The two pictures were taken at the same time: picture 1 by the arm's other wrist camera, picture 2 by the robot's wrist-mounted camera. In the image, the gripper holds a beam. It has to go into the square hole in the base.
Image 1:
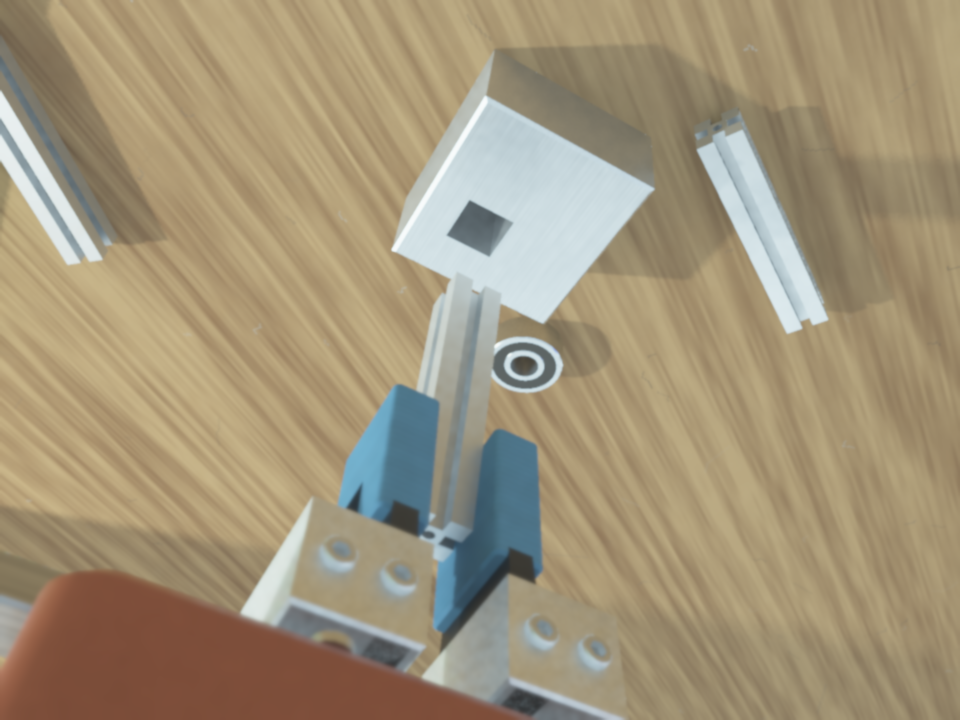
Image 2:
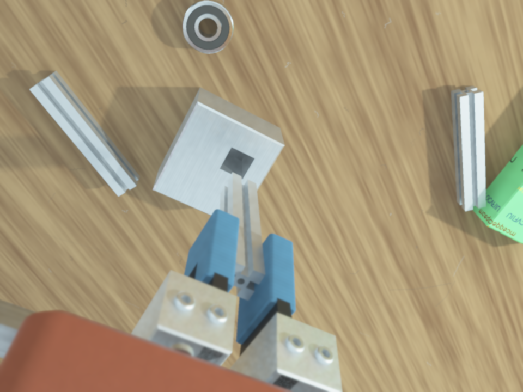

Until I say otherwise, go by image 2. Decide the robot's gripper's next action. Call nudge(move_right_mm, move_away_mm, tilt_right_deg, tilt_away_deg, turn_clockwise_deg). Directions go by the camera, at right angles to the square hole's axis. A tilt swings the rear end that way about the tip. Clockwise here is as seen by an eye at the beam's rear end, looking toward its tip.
nudge(-0.1, 0.2, 0, 0, 0)
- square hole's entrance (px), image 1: (479, 229)
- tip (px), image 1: (467, 299)
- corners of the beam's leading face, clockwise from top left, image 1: (456, 271), (501, 293), (477, 325), (433, 305)
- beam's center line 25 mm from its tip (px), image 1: (453, 387)
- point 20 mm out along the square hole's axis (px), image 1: (470, 286)
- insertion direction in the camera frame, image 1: [0.09, -0.68, 0.73]
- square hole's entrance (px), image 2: (237, 163)
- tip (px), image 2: (238, 188)
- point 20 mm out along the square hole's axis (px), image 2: (237, 184)
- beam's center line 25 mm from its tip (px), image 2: (239, 222)
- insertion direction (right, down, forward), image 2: [-0.06, -0.45, 0.89]
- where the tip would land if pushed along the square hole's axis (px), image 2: (237, 163)
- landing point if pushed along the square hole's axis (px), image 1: (479, 229)
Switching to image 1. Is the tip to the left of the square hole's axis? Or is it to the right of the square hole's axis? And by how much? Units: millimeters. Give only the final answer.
0.1 mm left
